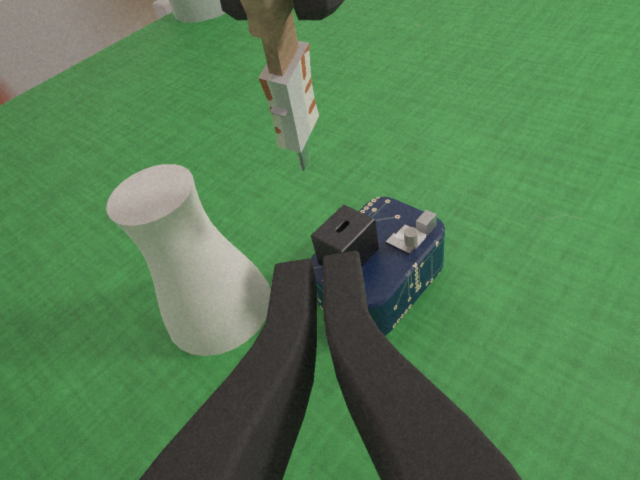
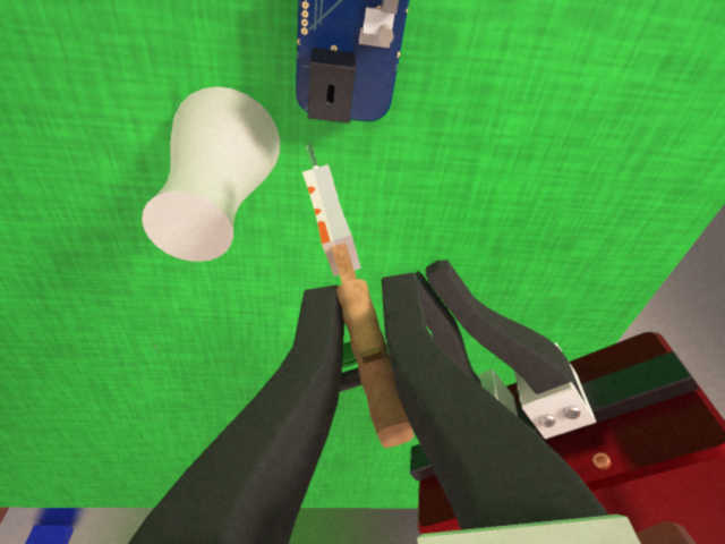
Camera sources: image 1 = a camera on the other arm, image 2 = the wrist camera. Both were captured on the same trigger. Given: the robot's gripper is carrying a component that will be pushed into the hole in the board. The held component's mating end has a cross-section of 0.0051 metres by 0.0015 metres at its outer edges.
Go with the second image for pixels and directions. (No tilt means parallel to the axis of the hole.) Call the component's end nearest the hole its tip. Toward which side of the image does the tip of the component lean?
Left
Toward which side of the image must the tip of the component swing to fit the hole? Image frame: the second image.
Right
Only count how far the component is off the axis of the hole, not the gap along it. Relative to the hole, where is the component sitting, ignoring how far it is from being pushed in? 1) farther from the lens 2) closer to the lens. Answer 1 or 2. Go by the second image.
1
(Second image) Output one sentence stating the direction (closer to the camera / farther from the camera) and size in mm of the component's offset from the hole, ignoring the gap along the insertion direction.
The component is 5 mm farther from the camera.
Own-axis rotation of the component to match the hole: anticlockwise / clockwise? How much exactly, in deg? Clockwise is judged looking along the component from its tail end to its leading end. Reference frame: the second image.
Clockwise, 18 degrees
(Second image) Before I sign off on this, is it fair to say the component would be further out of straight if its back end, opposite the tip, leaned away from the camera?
Yes
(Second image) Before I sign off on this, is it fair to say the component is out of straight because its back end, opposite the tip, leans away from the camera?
Yes
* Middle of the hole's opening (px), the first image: [342, 226]
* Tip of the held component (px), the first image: [305, 164]
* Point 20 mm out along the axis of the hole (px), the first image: [333, 180]
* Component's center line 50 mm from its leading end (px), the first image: [273, 8]
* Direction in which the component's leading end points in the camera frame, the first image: [0.09, 0.43, 0.90]
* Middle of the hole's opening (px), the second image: [330, 94]
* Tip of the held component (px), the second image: [310, 150]
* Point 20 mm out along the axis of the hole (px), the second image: [329, 121]
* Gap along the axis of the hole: 28 mm
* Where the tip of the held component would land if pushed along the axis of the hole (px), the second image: [315, 109]
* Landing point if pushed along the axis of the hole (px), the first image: [322, 230]
